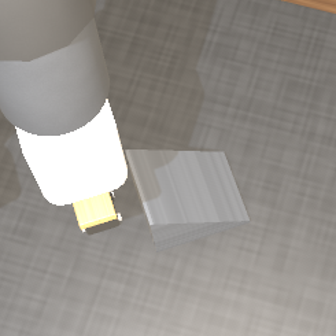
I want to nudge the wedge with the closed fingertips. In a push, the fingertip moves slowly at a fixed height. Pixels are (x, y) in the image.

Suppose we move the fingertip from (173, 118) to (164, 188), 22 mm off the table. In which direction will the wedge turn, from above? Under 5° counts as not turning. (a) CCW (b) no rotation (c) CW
a
